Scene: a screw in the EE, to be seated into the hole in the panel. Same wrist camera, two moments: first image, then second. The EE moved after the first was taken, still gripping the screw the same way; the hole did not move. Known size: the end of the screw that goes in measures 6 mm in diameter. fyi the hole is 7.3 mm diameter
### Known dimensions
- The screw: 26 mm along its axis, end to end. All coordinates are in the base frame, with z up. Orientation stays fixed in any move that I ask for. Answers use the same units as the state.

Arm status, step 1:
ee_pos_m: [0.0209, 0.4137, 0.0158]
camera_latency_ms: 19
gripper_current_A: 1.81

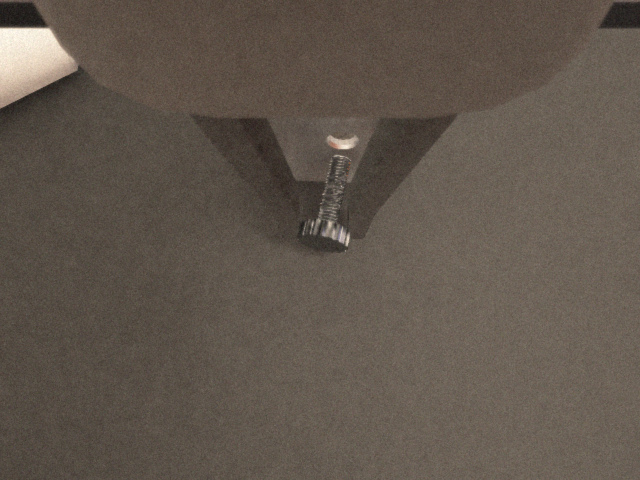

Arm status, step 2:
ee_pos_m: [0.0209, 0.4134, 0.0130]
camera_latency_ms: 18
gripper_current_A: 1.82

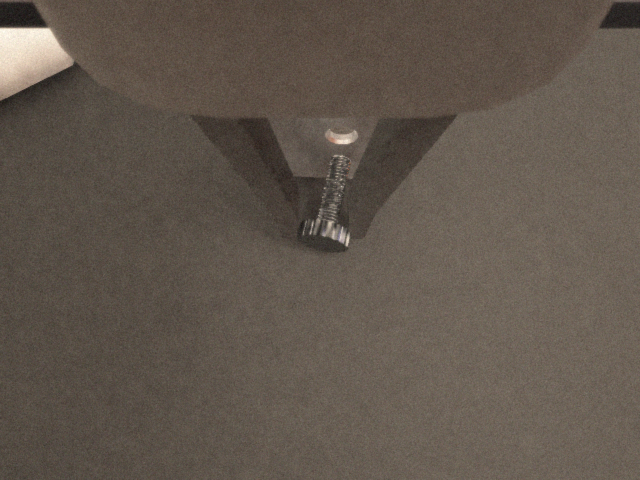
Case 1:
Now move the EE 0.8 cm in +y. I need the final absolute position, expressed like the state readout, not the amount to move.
[0.0209, 0.4214, 0.0130]
